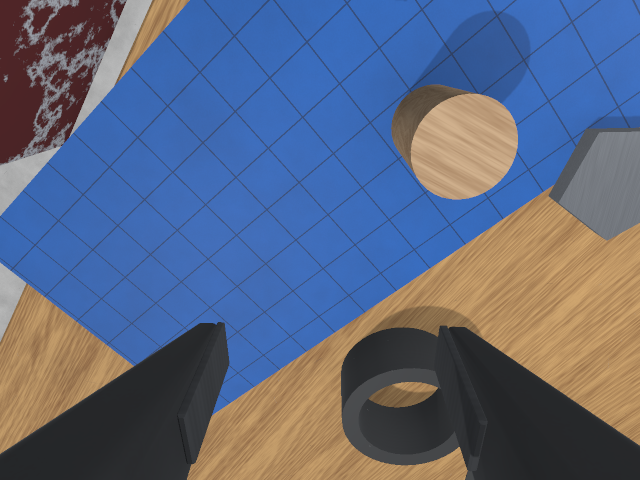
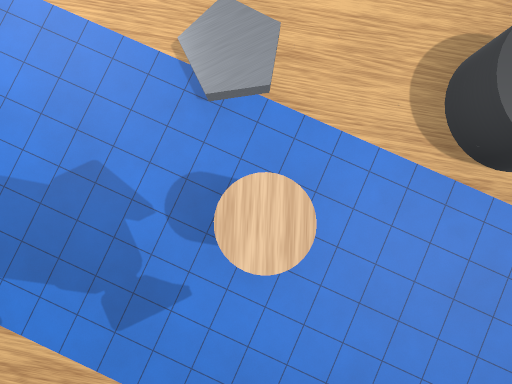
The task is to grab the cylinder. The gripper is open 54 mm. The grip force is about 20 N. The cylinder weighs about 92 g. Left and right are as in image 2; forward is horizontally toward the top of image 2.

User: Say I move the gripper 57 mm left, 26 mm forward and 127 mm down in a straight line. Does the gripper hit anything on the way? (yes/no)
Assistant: yes
